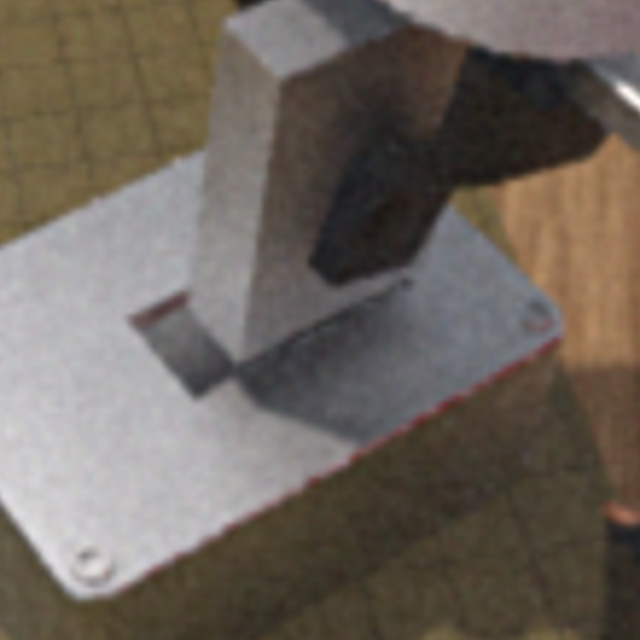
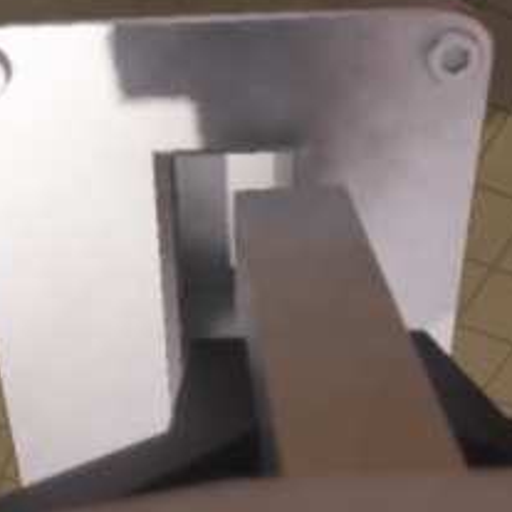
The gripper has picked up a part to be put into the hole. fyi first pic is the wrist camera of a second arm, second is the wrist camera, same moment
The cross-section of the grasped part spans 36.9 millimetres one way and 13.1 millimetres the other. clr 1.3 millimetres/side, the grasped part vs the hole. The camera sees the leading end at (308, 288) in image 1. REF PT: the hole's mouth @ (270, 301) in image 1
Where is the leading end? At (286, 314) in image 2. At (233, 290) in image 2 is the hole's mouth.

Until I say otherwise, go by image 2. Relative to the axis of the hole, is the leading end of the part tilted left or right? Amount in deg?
2.0 degrees left

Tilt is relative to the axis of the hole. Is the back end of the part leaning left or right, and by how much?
Right, 2.0°

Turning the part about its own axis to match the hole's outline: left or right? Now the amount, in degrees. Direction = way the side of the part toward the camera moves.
0.0 degrees

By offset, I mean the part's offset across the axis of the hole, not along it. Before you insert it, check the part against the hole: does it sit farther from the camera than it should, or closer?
Closer

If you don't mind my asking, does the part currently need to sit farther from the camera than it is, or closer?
farther

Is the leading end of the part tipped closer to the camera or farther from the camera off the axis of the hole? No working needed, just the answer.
farther
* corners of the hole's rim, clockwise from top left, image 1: (141, 321), (337, 221), (397, 281), (198, 387)
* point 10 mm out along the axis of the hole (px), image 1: (274, 260)
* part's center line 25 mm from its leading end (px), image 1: (328, 180)
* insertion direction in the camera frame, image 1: [0.02, 0.67, 0.74]
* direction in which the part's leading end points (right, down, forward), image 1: [-0.02, 0.66, 0.75]
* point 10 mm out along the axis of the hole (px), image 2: (237, 337)
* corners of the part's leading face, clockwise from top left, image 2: (233, 188), (344, 182), (332, 421), (237, 427)
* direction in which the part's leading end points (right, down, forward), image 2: [-0.06, -0.47, 0.88]
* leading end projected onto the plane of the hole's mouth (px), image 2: (280, 276)
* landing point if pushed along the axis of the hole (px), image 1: (304, 321)

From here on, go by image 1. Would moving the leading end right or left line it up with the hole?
left

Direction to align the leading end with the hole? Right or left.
left
